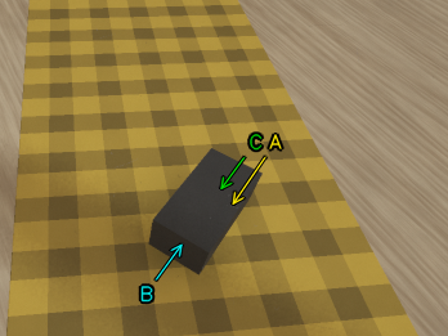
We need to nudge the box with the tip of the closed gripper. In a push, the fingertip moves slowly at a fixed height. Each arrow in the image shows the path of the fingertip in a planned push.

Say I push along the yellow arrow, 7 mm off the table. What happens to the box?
It slides, and turns clockwise by about 15° (seen from above).
